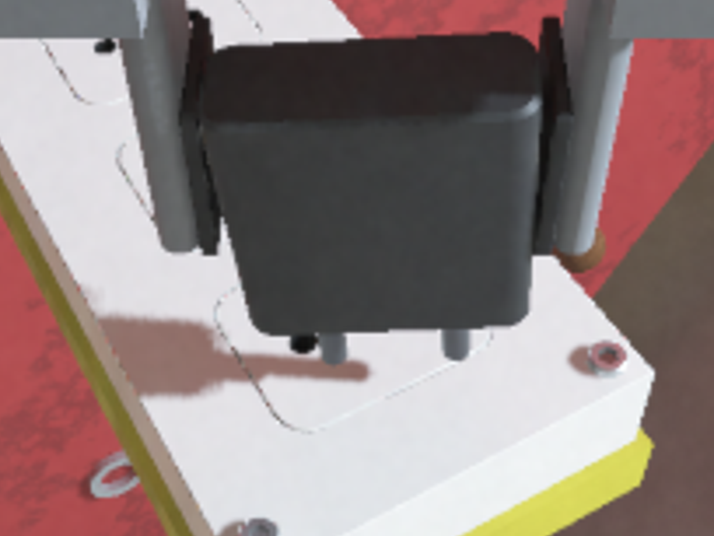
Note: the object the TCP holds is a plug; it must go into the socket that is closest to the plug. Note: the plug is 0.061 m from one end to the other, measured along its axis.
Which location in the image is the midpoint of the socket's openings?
(353, 318)
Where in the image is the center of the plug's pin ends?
(395, 353)
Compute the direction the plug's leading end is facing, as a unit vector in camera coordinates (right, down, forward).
[0.06, 0.60, 0.80]
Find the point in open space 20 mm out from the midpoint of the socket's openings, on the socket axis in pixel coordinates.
(351, 241)
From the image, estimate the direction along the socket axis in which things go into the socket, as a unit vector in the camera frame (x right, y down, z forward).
[0.00, 0.64, 0.77]
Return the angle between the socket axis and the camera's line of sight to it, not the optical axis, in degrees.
37°
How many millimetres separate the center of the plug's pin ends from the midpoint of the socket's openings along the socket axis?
7.3 mm
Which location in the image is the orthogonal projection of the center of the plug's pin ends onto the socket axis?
(352, 292)
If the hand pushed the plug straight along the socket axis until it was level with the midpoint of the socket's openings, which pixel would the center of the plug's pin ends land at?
(394, 379)
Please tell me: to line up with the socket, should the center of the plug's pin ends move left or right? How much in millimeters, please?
left, 6.7 mm
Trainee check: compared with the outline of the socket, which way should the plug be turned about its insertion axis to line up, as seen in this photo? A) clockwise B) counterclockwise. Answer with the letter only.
B
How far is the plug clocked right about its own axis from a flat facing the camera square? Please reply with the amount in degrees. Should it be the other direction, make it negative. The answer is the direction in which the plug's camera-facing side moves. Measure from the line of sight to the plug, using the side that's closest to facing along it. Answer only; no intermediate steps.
-4
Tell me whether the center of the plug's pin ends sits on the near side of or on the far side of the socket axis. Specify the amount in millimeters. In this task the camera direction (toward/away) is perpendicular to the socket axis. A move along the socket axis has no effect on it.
near side, 12.1 mm
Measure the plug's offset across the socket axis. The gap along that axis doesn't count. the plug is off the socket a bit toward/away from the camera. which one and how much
toward, 12.1 mm
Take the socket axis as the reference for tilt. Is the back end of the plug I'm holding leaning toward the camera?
Yes.
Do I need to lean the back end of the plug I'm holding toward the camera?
No.
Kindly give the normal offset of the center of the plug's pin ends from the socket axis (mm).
13.8 mm
